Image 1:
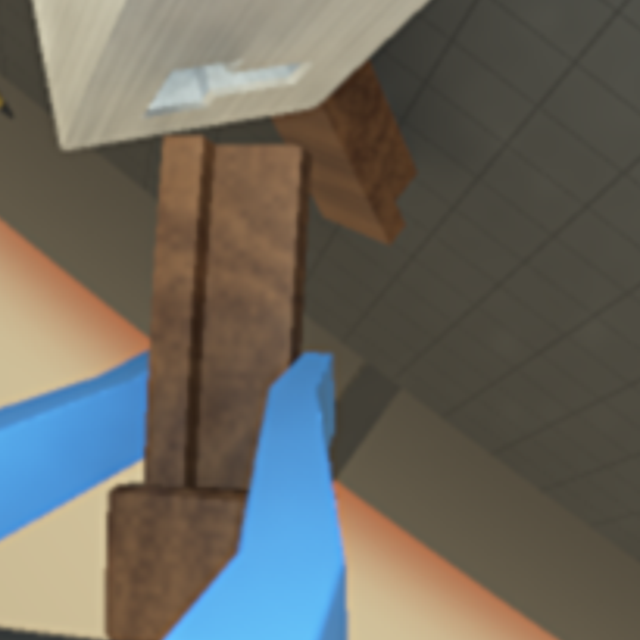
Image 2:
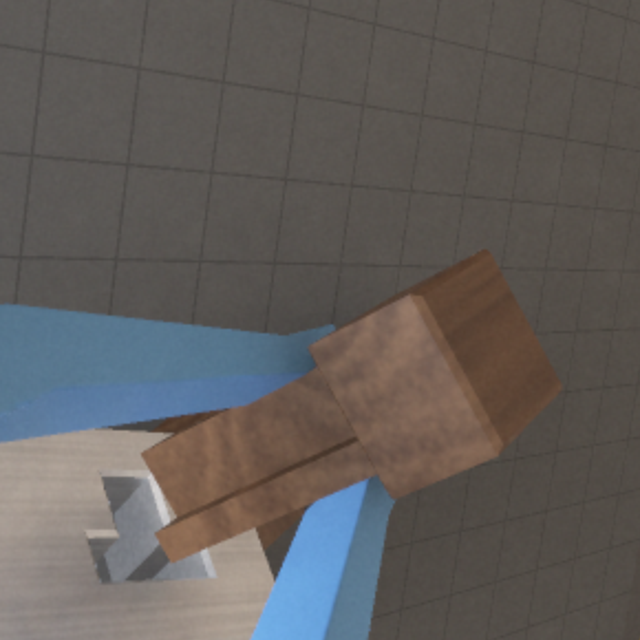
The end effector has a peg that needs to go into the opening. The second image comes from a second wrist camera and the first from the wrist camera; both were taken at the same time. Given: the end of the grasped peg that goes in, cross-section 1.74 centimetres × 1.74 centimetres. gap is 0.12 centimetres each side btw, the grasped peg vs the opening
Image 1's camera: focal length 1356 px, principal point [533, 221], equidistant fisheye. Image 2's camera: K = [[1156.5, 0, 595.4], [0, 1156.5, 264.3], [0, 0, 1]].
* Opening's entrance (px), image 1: [231, 83]
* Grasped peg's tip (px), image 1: [244, 150]
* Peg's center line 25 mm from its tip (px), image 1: [233, 335]
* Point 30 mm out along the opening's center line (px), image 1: [282, 298]
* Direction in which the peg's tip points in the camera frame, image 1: [0.03, -0.99, 0.15]
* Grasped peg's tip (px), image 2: [180, 491]
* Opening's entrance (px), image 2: [143, 523]
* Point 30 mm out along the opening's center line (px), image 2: [248, 414]
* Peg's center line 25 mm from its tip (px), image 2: [289, 440]
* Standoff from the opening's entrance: 9.1 mm
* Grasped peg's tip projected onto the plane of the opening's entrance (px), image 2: [149, 523]
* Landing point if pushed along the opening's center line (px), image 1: [230, 86]

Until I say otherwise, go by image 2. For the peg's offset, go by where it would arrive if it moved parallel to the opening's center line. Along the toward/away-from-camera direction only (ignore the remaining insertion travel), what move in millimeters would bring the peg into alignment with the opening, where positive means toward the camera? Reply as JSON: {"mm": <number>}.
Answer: {"mm": 0.9}

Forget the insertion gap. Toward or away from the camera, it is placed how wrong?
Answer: Too far away from the camera

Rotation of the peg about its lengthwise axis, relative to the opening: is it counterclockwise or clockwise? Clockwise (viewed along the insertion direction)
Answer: Counterclockwise

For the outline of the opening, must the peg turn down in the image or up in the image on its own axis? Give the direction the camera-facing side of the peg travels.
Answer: Up

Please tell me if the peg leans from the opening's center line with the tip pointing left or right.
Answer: Left

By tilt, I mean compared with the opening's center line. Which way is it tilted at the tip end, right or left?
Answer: left

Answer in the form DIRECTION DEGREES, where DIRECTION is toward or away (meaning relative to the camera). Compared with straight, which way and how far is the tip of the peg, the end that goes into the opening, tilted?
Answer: away 7

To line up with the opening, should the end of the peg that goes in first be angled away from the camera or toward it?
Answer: toward
